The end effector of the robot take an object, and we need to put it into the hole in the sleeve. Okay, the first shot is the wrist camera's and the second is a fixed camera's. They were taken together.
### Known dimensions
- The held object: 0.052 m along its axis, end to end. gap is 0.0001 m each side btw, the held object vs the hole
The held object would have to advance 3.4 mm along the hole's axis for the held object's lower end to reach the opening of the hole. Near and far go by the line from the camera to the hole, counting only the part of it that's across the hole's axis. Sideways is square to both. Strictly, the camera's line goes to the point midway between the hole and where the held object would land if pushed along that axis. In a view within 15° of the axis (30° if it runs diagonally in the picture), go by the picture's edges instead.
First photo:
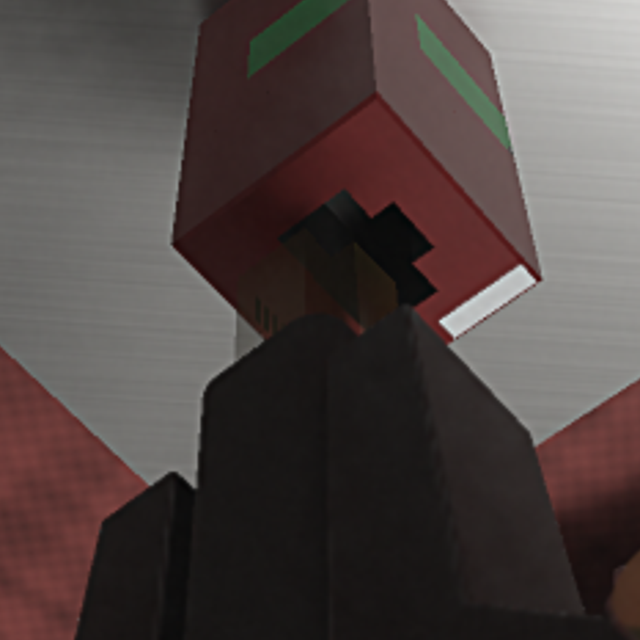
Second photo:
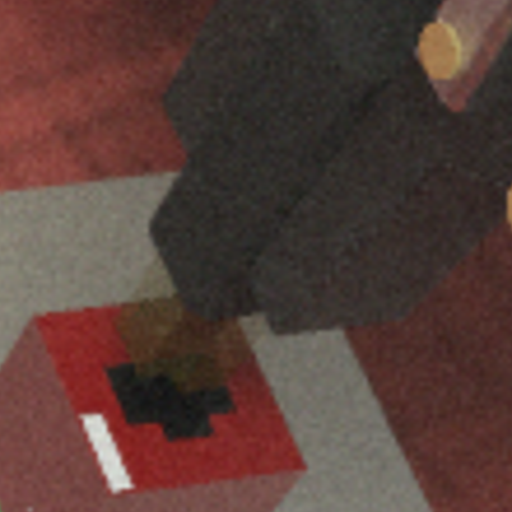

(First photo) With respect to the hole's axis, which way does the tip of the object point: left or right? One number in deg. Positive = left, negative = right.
0

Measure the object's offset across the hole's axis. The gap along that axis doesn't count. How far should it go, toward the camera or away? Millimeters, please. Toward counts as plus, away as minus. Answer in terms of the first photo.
+1.1 mm

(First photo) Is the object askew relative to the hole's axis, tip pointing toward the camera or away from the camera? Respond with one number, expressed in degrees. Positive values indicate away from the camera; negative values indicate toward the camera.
-1
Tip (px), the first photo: (320, 300)
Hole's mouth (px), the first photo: (358, 264)
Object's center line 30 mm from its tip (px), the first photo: (326, 550)
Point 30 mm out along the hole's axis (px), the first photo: (370, 496)
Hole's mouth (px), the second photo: (170, 388)
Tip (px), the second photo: (179, 343)
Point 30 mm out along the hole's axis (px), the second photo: (289, 222)
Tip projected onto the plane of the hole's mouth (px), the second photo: (167, 360)
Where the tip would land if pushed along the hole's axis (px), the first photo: (319, 278)
